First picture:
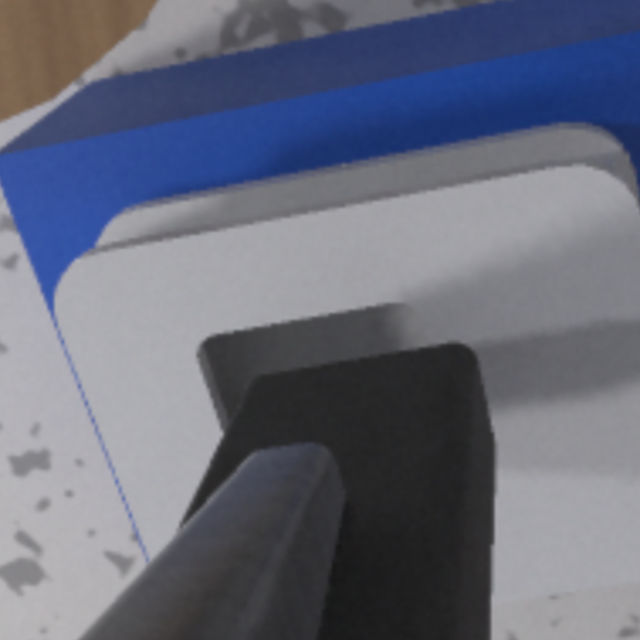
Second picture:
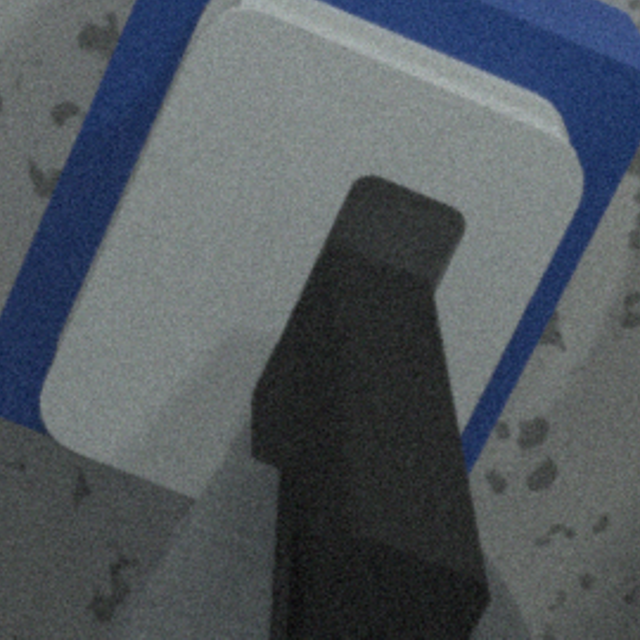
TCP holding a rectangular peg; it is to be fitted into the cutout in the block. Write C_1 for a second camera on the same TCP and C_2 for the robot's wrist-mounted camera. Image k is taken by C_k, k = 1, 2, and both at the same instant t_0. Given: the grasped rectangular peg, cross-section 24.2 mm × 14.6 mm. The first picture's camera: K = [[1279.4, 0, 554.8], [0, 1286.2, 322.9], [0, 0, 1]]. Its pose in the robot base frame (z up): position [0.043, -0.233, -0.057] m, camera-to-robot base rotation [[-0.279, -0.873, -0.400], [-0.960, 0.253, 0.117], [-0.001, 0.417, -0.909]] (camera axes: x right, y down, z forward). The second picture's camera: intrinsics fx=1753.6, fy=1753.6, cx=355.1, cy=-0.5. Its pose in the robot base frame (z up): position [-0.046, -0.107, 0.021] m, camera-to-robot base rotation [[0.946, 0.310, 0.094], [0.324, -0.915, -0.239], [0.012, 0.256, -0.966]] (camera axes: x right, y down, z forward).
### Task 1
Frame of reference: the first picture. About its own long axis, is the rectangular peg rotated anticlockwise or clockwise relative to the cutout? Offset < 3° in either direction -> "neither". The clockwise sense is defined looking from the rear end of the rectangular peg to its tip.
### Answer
neither
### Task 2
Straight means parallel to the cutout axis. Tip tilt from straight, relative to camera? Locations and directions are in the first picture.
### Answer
4° away from the camera.
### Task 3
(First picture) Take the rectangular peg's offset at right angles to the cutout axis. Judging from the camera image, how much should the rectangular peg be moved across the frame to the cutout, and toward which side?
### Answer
6 mm toward the left
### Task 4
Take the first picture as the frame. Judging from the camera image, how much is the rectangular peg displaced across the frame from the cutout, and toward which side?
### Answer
6 mm toward the right
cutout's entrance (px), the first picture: (322,382)
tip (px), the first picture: (372,423)
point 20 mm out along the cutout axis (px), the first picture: (286,479)
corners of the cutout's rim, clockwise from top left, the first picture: (190,338), (417,298), (449,424), (232,461)
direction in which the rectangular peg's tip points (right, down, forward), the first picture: [-0.03, -0.36, 0.93]
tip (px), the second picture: (342,344)
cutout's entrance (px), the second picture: (374,277)
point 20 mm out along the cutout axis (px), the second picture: (379,349)
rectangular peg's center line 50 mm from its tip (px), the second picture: (362,609)
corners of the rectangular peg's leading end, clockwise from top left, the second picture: (329,239), (440,284), (353,445), (245,403)
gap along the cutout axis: 8 mm
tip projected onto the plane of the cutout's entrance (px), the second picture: (341,315)
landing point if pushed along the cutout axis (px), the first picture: (382,386)
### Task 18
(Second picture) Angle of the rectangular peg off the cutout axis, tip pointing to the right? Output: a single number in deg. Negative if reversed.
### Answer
-2
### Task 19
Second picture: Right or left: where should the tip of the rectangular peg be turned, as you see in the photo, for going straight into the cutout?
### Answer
right
